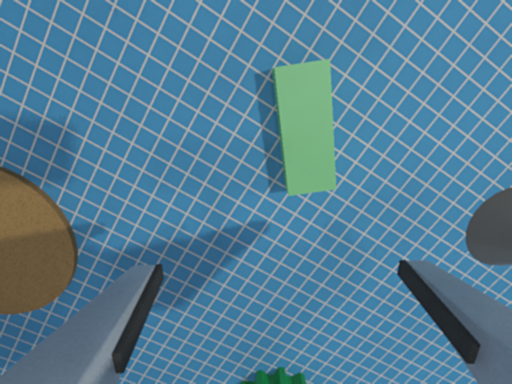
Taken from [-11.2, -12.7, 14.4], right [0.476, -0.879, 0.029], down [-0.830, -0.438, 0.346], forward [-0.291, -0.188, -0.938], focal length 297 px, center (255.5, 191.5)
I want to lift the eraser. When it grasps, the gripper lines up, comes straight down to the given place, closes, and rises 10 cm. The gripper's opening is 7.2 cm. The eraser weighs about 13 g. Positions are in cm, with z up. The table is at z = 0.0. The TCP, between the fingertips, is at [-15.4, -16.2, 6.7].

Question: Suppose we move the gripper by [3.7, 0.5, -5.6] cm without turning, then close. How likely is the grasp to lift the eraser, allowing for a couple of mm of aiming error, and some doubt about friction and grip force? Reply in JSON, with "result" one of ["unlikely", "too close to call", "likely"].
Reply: {"result": "too close to call"}
